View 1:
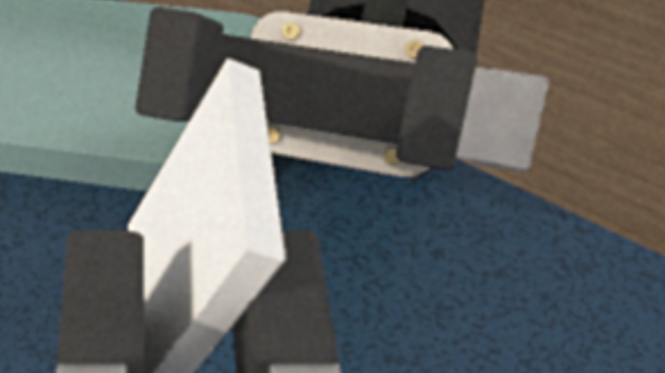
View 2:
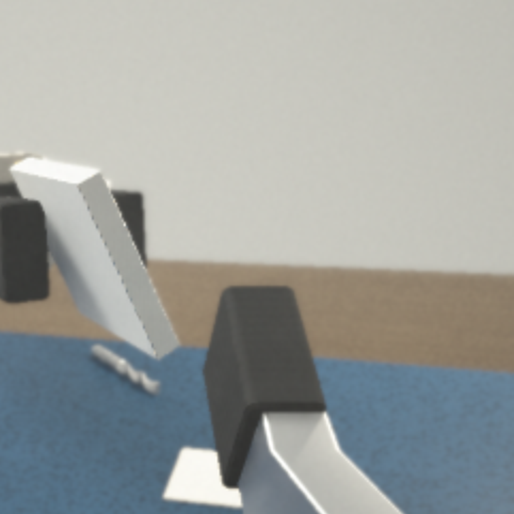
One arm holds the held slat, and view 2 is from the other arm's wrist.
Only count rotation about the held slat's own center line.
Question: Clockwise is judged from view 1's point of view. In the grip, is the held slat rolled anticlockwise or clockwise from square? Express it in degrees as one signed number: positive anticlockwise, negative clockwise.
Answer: -24
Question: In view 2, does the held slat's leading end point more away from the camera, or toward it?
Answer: Toward
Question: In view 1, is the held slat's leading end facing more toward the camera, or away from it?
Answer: Away
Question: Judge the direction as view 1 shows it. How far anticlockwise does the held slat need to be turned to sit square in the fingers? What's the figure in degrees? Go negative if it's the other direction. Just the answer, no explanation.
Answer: +24
